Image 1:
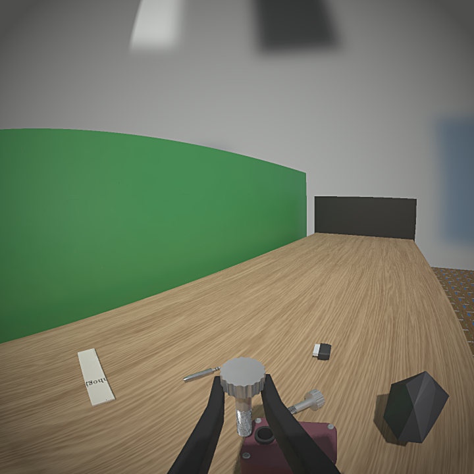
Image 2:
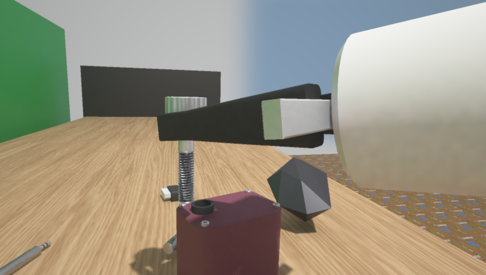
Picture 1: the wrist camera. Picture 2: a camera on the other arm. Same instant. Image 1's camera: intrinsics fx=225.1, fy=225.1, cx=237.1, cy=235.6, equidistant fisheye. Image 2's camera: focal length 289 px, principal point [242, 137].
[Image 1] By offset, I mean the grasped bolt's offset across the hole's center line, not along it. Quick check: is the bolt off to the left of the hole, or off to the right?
It's off to the left.
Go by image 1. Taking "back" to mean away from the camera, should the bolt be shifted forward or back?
back
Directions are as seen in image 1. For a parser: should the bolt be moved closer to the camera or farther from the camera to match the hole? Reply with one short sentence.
It should be moved farther from the camera.
